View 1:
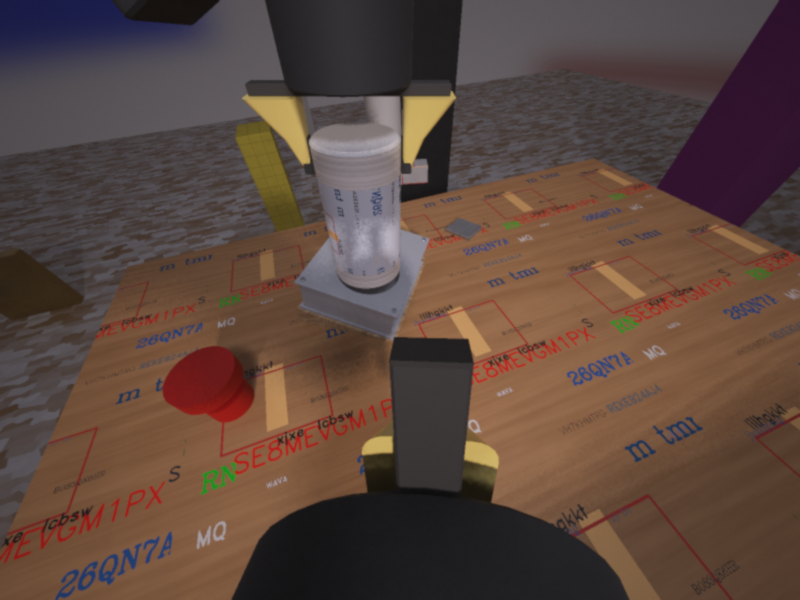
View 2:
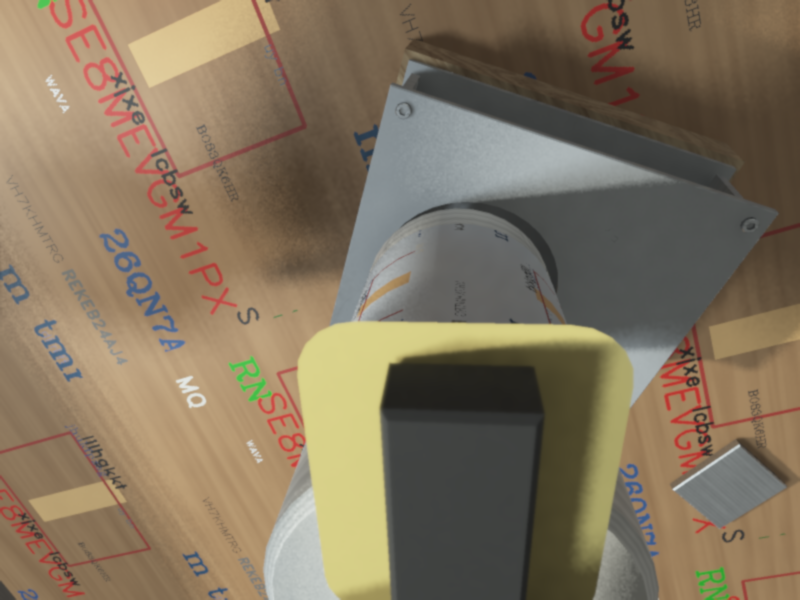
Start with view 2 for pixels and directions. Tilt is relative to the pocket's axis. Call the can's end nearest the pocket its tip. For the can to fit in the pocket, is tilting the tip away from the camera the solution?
No
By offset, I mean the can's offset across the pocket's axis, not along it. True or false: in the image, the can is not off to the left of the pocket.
False
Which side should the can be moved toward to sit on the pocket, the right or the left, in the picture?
right
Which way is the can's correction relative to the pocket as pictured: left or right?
Right
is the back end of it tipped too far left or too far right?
right
